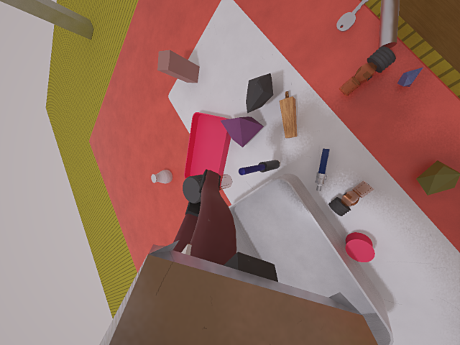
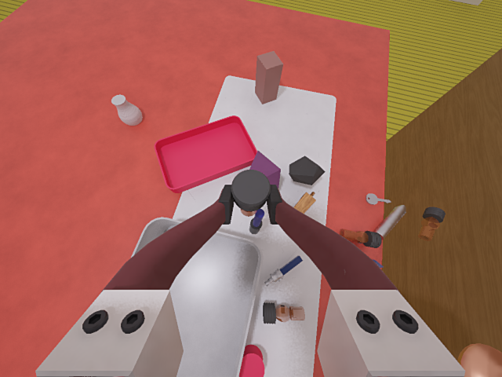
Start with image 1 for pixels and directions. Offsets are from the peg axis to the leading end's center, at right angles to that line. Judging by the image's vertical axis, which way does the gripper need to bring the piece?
Up
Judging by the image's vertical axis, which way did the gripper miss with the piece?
Down
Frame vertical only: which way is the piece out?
Toward the bottom
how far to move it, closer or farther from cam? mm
closer, 10.3 mm
